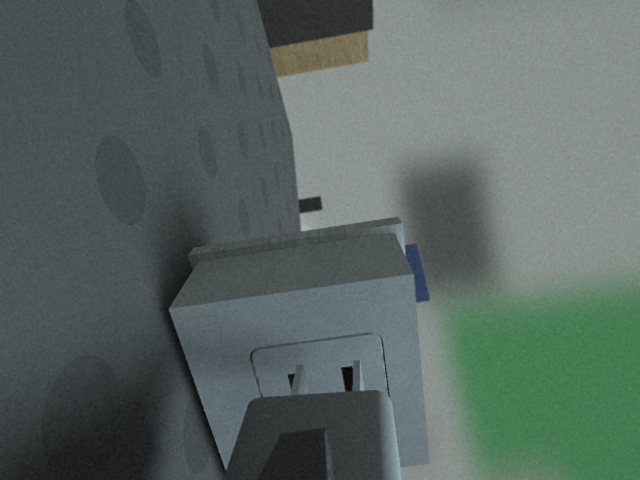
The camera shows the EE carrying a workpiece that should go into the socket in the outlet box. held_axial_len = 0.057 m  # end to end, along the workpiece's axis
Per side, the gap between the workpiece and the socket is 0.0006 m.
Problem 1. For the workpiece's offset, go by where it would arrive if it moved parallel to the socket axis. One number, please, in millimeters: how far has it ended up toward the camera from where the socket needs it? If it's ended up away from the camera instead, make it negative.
+5.6 mm
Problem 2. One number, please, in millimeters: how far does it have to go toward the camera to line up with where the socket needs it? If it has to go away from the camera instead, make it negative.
-5.6 mm
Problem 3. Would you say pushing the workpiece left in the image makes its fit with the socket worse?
No
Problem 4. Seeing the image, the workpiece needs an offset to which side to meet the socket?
The left
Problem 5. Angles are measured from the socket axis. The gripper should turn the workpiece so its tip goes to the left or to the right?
So the tip goes to the left.
